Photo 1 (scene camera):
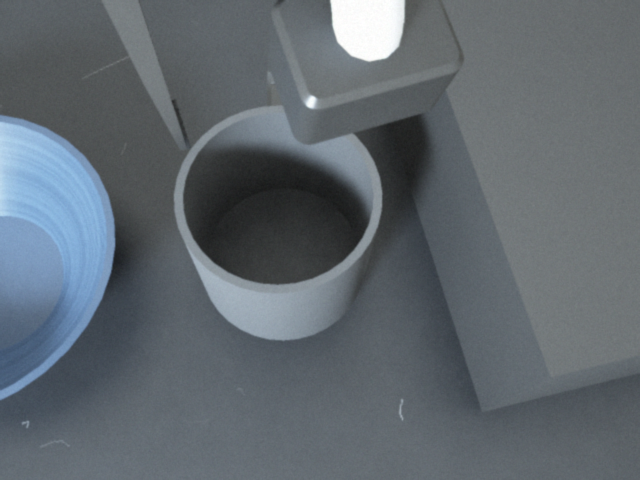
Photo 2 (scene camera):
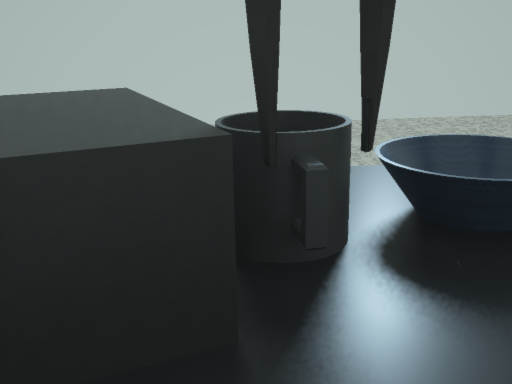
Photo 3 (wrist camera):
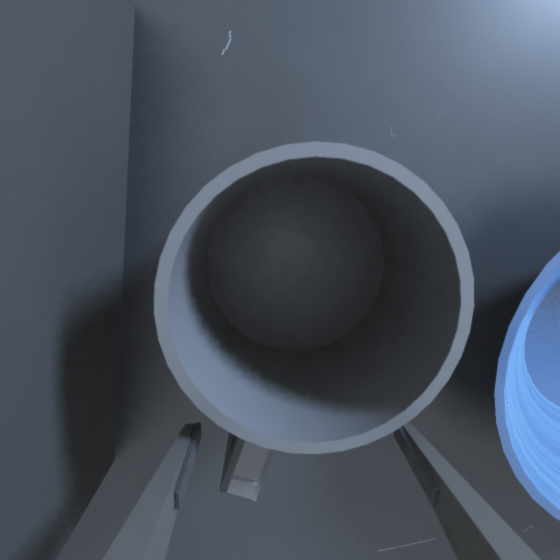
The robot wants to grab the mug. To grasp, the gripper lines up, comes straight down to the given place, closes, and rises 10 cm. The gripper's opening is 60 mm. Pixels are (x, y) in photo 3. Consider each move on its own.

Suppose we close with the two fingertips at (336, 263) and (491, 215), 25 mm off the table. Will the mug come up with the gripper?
Yes.

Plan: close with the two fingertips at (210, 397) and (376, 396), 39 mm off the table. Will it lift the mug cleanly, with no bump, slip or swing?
Yes

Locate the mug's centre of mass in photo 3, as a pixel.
(296, 292)

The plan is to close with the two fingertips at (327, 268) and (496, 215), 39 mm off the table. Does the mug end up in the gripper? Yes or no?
Yes

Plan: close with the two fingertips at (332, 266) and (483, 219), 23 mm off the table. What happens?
It's held firmly, and lifts cleanly.

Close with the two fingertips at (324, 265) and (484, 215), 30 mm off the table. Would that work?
Yes.

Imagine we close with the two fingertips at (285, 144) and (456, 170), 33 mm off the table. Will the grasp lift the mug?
No.

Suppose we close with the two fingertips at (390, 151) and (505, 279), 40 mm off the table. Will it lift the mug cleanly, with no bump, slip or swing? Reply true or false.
false

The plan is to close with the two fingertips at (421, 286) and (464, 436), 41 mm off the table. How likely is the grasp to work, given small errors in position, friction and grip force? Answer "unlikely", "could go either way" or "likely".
unlikely

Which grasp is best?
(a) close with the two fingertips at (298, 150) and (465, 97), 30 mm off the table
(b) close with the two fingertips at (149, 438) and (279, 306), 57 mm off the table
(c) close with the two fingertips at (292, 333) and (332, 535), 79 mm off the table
(b)
